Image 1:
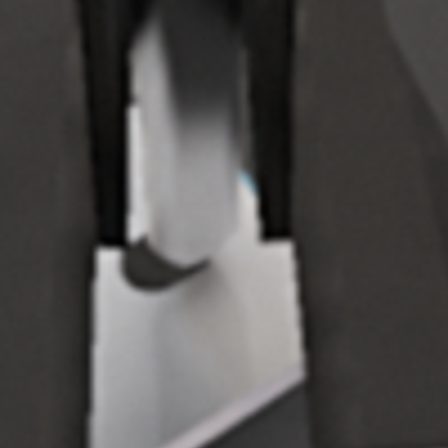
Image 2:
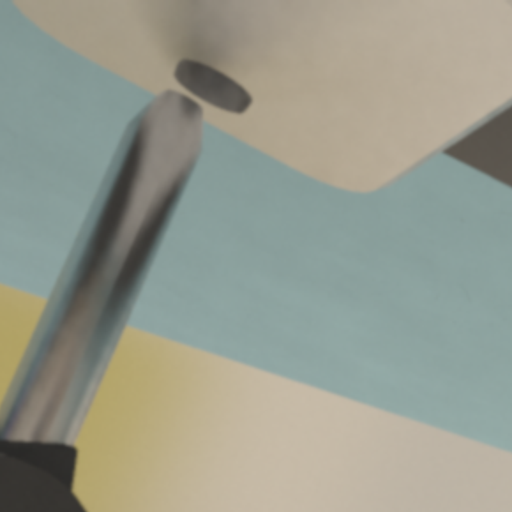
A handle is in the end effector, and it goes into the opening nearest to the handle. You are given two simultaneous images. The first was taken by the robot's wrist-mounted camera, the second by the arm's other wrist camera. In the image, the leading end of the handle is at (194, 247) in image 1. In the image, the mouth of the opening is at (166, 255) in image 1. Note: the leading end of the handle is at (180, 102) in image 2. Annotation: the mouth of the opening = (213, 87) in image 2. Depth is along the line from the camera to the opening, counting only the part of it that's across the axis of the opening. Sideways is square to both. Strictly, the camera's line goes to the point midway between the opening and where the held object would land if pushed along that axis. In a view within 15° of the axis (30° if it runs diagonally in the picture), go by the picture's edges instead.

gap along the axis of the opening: 2.2 mm
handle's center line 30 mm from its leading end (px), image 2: (56, 382)

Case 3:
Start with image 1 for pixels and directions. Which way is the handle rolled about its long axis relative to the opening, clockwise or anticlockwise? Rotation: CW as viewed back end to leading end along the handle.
clockwise

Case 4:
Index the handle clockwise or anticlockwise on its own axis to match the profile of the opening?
anticlockwise
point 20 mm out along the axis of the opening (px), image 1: (158, 148)

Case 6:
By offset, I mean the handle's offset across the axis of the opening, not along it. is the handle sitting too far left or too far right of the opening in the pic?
too far right

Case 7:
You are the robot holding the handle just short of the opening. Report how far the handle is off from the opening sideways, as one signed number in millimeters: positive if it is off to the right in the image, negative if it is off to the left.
+2.7 mm
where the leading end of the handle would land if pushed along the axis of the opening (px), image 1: (194, 258)
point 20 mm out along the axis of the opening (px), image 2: (132, 271)
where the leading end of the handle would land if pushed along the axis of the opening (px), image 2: (189, 82)
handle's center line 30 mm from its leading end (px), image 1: (188, 71)
